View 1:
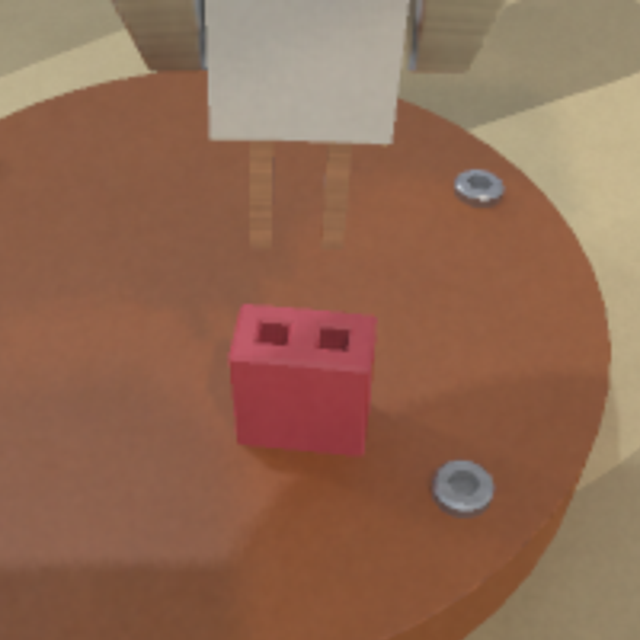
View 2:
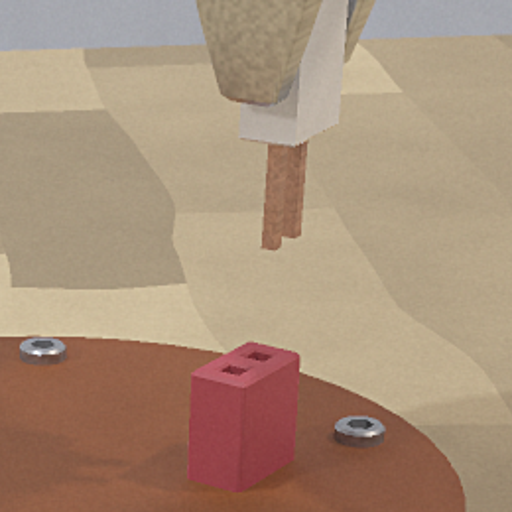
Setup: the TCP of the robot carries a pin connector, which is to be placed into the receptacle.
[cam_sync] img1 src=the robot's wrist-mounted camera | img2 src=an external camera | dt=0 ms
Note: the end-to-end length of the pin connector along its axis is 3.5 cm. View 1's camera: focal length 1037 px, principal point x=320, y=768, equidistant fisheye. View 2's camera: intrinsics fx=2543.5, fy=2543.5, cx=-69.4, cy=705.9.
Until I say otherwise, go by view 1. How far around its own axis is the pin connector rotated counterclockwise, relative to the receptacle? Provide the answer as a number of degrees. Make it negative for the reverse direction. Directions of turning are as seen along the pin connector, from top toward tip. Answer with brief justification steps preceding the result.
Across its tip, its midline runs from x=250, y=240 to x=343, y=242
Matched to the receptacle, that would run from x=251, y=237 to x=342, y=246
So it's rolled about 7° counterclockwise
So: 7
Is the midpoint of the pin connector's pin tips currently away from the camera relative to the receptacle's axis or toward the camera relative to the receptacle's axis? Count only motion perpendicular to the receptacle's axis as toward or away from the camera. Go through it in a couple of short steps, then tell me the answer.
View 1: tip at x=296, y=241, receptacle at x=303, y=334
View 2: tip at x=281, y=241, receptacle at x=246, y=361
Let g be the gap along the axis, d the offset away from view 1's camera, and s the offset to the right in view 1
s ≈ -0.5 mm
In view 1 it looks 6.9 mm out along the axis: 0.68 g + 0.73 d = 6.9
In view 2 it looks 2.9 mm across the axis (right is positive): -0.92 d + 0.38 s = 2.9
Solving: g = 13.8 mm, d = -3.4 mm
So: toward
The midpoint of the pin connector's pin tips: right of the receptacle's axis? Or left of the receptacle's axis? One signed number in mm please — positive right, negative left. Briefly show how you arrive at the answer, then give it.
Tip at x=296, y=241, receptacle at x=303, y=334
Gap along the axis ≈ 13.8 mm
Pushed straight in, it lands at x=298, y=363
Its miss has a component of 6.0 px left
Scale that way ≈ 12.04 px/mm
Offset = 6.0 / 12.04 = 0.5 mm
So: -0.5
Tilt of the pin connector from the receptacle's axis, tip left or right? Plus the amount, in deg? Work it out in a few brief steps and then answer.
Tip at x=296, y=241
10 mm back along its center line: x=300, y=133
If it were straight, that would be at x=296, y=133
The difference has a component of 4.8 px right
At about 15.52 px/mm, that's 4.8 / 15.52 = 0.3 mm
Its top leans asin(0.3 / 10) = 2° that way, so its tip points left
So: left, 2°
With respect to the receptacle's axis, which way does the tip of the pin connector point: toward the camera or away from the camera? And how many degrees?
0°
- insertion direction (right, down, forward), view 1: [-0.01, 0.32, 0.95]
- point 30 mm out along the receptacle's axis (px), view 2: x=261, y=81
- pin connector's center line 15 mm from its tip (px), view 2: x=291, y=96
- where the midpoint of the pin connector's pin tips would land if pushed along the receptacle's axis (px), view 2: x=273, y=368
